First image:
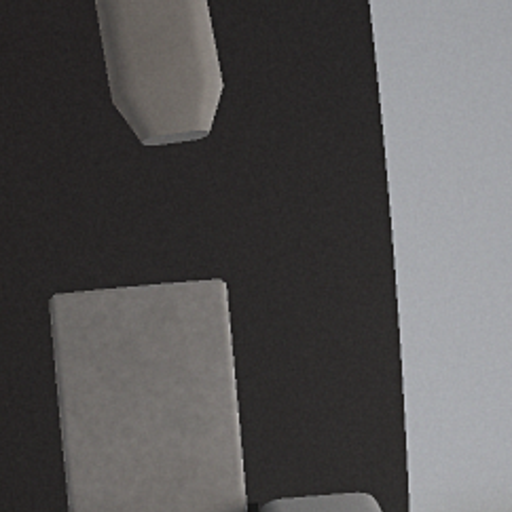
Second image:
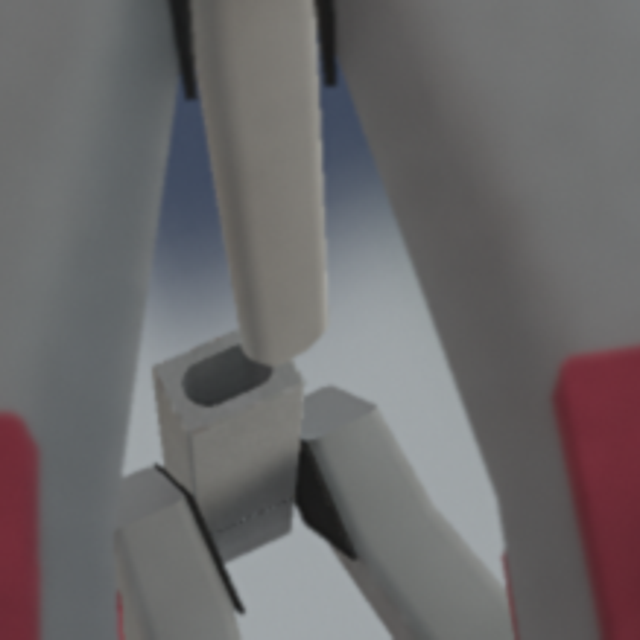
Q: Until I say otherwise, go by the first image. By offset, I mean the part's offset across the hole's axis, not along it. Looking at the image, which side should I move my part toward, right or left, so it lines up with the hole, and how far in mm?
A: Left, 4.3 mm

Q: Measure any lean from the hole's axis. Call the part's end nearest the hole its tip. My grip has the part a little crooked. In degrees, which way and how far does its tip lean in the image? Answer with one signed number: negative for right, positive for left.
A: -4°

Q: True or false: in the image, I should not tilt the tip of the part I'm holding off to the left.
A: False

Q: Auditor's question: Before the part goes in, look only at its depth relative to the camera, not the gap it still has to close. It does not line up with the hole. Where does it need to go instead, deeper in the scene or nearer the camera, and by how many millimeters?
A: Deeper in the scene, 4.9 mm

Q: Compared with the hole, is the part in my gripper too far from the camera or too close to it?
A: It's too close to the camera.

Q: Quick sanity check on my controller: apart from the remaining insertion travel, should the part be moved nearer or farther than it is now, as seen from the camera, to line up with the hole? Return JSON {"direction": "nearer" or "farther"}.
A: {"direction": "farther"}
